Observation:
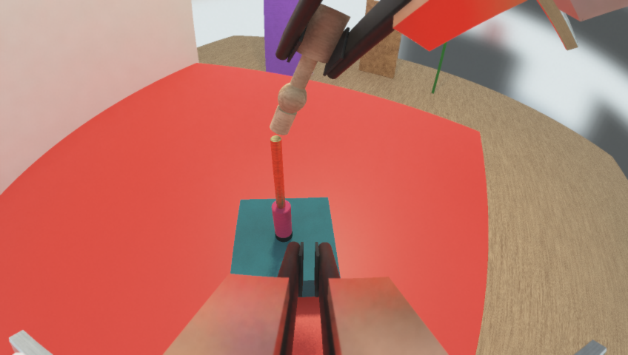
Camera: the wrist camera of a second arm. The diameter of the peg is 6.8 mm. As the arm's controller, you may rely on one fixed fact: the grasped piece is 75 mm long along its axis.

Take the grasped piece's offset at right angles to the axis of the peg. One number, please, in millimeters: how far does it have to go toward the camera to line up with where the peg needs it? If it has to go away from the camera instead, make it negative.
+2.5 mm
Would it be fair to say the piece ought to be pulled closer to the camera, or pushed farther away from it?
pulled
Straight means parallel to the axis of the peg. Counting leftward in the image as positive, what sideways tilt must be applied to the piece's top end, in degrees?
22°
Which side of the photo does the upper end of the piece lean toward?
The right.
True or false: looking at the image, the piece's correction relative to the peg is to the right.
False
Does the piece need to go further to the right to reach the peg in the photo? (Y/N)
N
